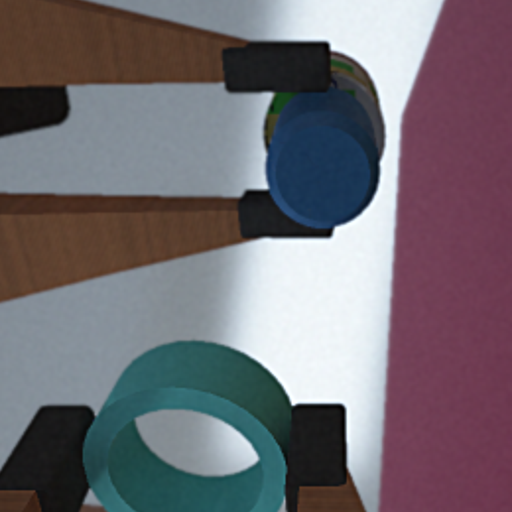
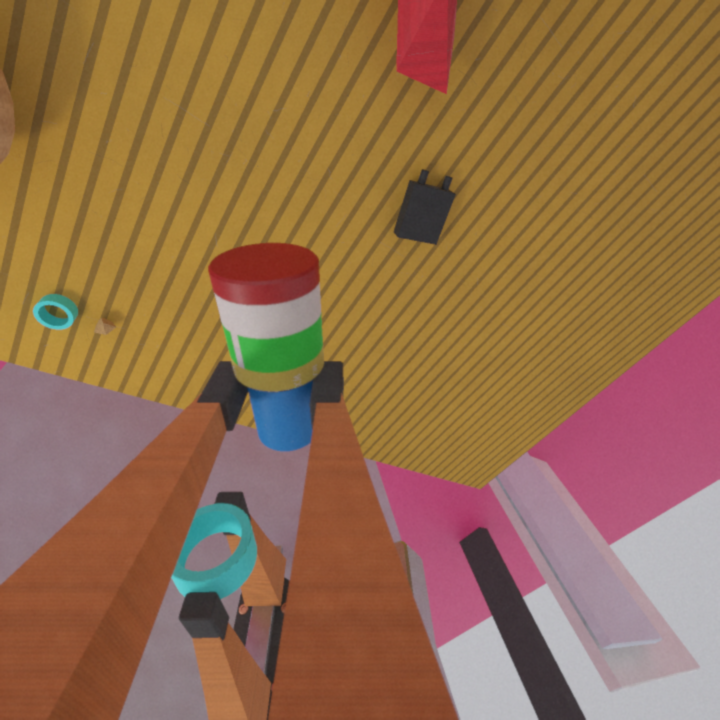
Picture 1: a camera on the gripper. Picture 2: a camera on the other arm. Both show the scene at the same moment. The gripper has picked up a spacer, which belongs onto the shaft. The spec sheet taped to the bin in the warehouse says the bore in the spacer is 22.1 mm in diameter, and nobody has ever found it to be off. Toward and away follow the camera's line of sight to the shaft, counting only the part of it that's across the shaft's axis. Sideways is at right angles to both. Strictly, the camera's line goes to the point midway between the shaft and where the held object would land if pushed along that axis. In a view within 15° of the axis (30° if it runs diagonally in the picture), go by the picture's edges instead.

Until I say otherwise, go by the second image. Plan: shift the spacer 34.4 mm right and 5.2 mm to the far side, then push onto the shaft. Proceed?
No. Swing the spacer's back end 2° to the far side, pivoting on its leading end. Then make that move, and push it straight on.
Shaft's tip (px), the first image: (322, 175)
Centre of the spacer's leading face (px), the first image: (204, 420)
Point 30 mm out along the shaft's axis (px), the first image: (319, 233)
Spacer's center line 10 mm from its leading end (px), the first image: (191, 459)
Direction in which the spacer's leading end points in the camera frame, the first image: [0.02, -0.54, 0.84]
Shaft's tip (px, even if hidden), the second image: (290, 431)
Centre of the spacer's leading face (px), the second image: (208, 538)
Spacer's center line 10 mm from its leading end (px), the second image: (214, 554)
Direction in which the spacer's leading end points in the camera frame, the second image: [0.00, -0.83, -0.56]
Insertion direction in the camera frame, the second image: [0.00, -0.80, -0.60]
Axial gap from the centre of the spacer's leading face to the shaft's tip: 33.1 mm
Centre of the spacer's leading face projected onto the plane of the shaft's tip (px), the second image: (182, 480)
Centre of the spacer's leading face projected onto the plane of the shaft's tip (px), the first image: (230, 326)
